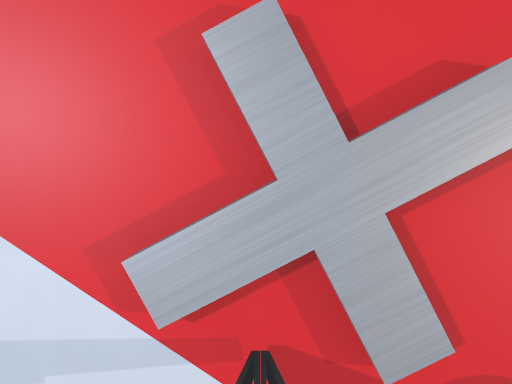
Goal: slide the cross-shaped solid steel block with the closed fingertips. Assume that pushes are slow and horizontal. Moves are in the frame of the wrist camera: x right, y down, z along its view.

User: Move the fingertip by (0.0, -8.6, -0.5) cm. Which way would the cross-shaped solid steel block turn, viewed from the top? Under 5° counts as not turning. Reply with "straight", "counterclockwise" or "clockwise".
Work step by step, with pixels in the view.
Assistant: The push goes from (260, 361) to (259, 146).
In the view, it goes mostly up.
The center of mass is at (327, 195).
The push's line passes left of the center of mass.
Pushing up, left of the center of mass, turns it clockwise.
Answer: clockwise
